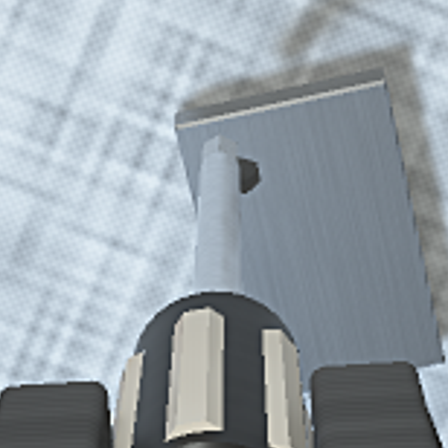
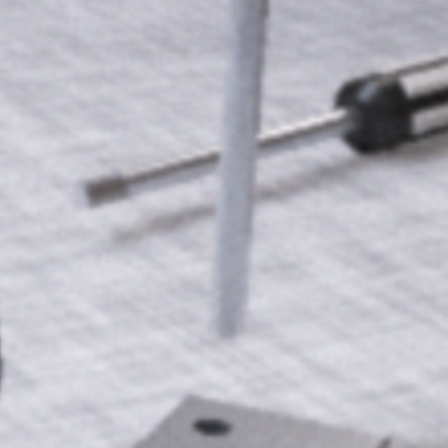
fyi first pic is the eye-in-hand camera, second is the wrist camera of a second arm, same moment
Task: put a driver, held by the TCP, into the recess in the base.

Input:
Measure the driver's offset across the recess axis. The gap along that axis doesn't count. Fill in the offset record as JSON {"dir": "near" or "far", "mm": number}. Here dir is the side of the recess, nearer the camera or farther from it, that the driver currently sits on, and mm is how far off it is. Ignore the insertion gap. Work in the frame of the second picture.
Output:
{"dir": "far", "mm": 7.7}
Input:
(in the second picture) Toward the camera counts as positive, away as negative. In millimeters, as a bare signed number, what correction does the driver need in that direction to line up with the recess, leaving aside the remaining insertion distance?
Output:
7.7
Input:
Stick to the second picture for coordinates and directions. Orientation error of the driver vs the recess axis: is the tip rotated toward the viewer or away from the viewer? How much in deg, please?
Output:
Toward, 1°
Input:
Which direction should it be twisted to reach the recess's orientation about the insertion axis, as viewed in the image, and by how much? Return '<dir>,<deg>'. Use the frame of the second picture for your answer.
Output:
counterclockwise,10
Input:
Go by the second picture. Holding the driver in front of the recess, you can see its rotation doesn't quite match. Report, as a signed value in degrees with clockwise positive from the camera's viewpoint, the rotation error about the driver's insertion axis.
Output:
+10 degrees
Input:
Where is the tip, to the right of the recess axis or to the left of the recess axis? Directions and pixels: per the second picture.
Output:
Right
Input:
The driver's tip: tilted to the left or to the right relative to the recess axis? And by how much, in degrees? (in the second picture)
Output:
0°
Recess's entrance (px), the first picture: [241, 175]
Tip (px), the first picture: [220, 151]
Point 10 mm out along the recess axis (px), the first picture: [242, 195]
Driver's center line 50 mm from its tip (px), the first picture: [218, 266]
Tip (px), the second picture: [226, 333]
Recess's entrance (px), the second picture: [212, 427]
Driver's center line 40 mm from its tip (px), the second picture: [244, 69]
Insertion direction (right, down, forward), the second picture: [-0.06, 0.92, 0.38]
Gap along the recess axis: 11.7 mm
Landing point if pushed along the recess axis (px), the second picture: [222, 405]
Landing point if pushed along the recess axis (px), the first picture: [220, 130]
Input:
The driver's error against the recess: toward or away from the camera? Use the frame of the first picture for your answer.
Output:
Toward
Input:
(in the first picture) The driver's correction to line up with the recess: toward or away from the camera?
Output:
Away
